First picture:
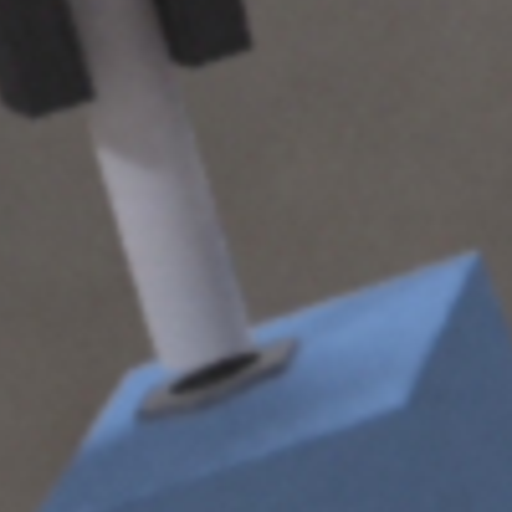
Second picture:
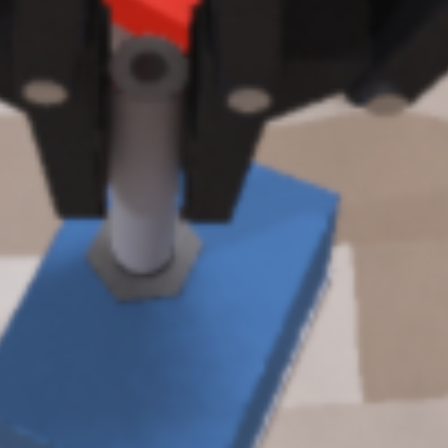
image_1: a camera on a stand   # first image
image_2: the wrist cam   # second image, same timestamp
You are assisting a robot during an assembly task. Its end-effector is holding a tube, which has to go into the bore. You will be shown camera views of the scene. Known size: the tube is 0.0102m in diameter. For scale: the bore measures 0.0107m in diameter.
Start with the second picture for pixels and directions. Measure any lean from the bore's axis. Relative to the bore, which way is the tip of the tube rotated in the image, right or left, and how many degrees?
Left, 6 degrees
